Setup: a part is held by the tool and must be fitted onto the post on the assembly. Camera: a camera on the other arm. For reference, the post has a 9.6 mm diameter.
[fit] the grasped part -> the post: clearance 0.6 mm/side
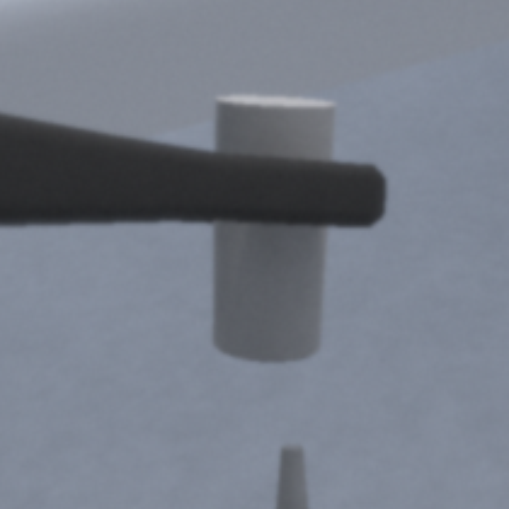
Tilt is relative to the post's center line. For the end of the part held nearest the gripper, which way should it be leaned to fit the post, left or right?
left
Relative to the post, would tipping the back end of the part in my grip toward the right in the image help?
No
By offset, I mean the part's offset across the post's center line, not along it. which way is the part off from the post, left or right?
left
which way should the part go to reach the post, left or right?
right
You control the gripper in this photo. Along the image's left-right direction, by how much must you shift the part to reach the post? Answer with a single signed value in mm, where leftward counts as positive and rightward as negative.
-3 mm
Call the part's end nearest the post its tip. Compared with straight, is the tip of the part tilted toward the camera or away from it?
The tip is tilted 10° away from the camera.
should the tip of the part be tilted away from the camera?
no
